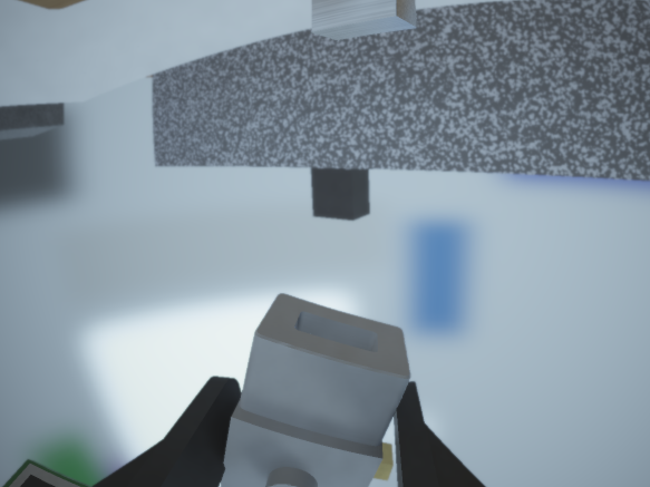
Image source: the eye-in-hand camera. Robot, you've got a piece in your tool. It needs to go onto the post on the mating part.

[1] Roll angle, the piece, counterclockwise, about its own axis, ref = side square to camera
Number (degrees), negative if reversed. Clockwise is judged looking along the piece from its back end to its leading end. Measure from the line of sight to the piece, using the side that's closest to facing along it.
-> -3.4
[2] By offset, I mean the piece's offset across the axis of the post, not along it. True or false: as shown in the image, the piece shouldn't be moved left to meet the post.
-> True
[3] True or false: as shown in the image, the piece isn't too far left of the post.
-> False
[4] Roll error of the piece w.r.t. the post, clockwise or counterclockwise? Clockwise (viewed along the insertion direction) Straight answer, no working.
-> Clockwise
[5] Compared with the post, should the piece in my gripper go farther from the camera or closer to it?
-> It should go closer to the camera.
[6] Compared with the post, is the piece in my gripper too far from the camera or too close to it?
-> It's too far from the camera.
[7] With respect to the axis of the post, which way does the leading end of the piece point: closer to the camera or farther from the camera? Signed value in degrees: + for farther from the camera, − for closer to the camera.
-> +1.2
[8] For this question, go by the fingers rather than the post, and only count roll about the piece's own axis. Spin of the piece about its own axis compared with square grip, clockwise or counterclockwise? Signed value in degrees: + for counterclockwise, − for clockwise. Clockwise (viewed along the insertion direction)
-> -0.4
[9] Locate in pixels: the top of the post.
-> [363, 29]
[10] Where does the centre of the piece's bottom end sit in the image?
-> [337, 331]
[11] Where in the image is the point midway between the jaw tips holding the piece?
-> [314, 395]
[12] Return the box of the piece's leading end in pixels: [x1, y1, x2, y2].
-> [252, 290, 412, 378]
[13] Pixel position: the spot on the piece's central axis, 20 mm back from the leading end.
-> [306, 427]
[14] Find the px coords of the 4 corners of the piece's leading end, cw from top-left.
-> [279, 290], [403, 327], [412, 378], [252, 333]
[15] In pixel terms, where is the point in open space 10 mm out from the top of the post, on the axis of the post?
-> [364, 112]
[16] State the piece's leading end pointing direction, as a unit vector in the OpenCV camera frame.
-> [0.30, -0.95, -0.11]
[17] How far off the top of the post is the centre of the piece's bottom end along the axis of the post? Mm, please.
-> 40.5 mm
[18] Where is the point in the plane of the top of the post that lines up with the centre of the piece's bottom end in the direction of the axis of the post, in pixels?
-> [326, 40]
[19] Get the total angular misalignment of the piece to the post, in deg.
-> 19.0
